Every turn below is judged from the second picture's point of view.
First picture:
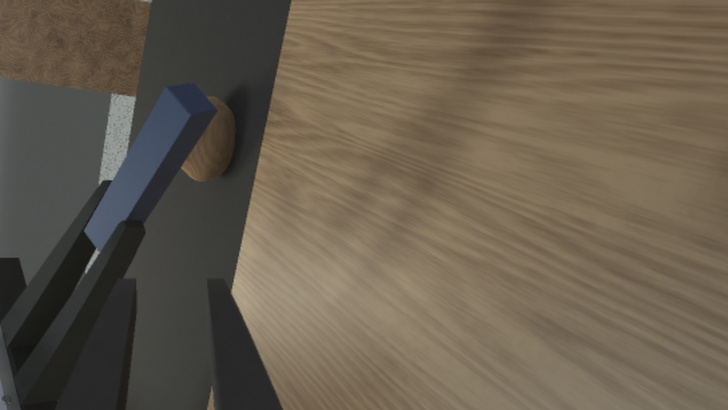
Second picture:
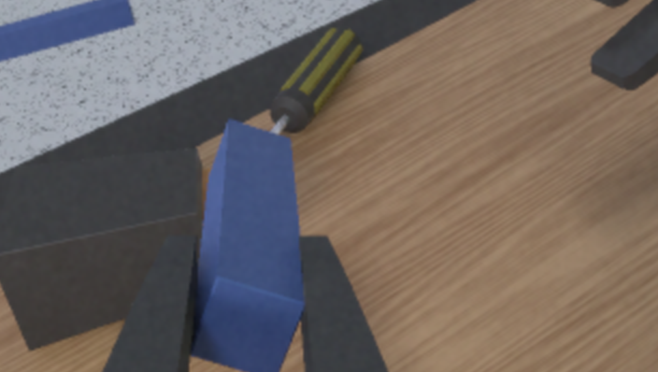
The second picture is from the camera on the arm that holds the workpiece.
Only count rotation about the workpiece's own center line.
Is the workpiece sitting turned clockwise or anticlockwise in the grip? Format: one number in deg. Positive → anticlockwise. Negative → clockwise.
-18.7
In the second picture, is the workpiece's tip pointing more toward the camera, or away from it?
away
